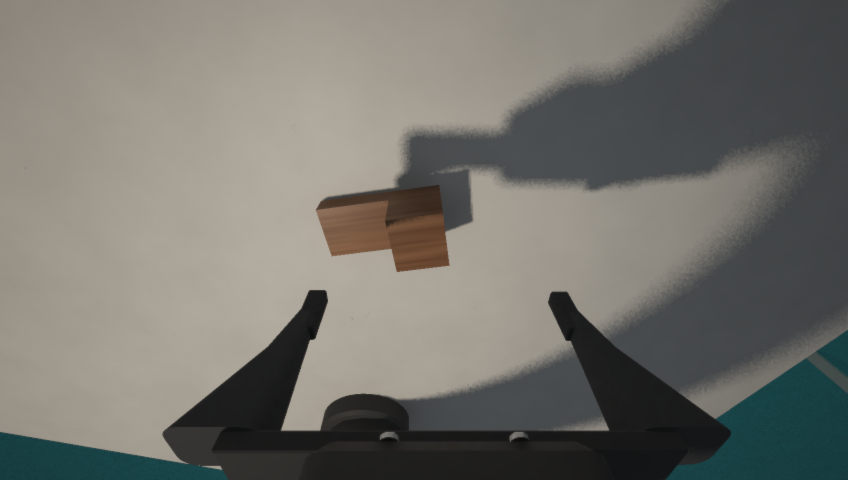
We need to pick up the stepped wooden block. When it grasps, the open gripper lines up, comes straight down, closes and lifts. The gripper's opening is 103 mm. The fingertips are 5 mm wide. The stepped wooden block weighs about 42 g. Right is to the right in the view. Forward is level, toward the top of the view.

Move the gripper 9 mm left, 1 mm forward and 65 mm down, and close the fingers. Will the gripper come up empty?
No.
